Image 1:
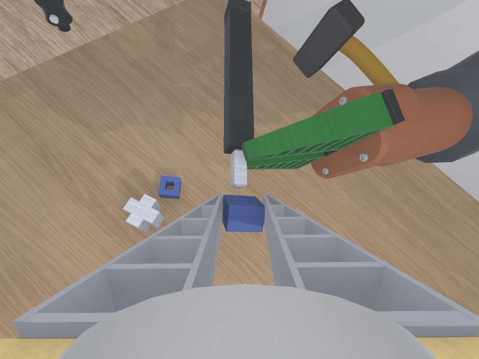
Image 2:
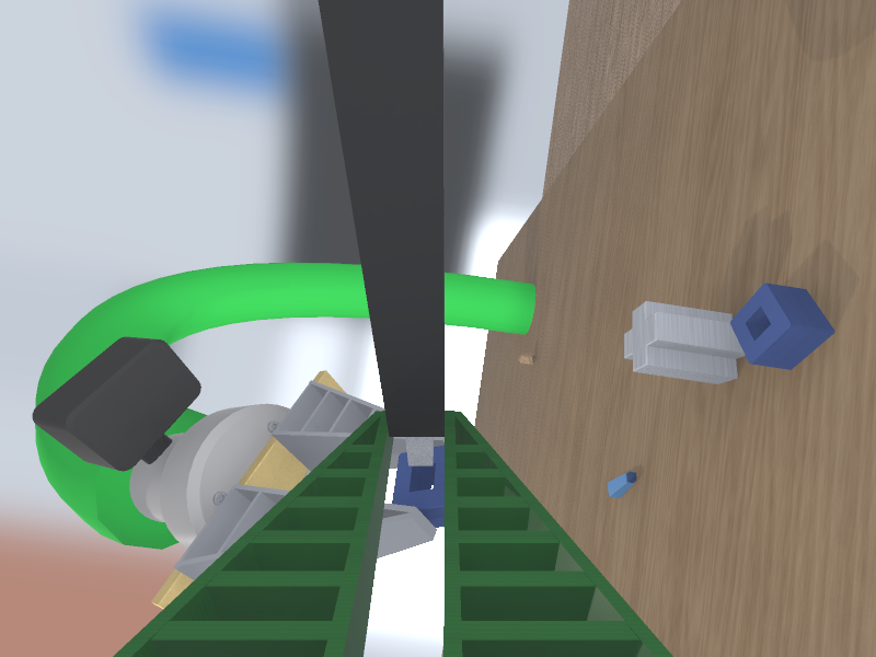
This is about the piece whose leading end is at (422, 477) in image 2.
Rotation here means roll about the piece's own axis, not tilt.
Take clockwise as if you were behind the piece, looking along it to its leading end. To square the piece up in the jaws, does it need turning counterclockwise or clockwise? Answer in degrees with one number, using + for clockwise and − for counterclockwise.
-14
